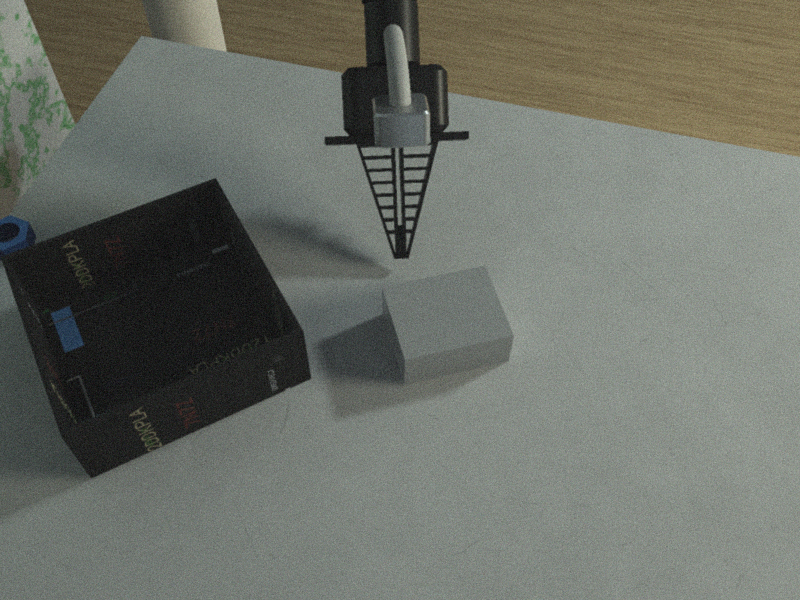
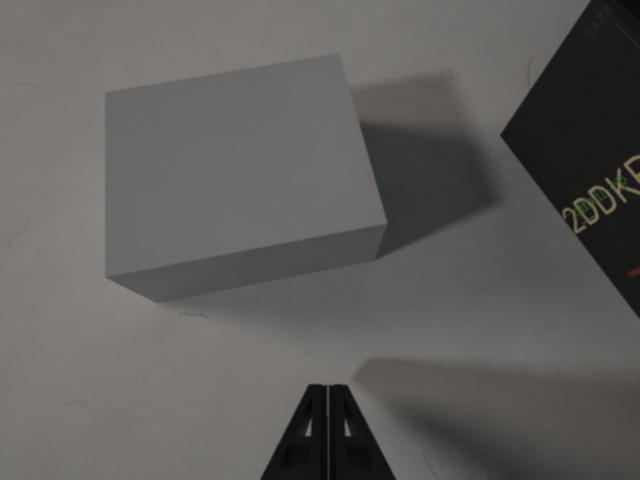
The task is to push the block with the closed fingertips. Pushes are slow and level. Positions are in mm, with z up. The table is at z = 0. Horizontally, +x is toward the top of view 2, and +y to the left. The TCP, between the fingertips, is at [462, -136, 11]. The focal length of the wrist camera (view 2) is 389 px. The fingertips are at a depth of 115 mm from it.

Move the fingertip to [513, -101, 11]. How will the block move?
It slides, and turns clockwise by about 15° (seen from above).

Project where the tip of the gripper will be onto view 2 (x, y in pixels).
[223, 234]

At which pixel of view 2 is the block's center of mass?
[246, 180]

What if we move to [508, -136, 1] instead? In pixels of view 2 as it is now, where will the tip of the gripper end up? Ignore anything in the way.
[327, 255]

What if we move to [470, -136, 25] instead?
[327, 359]
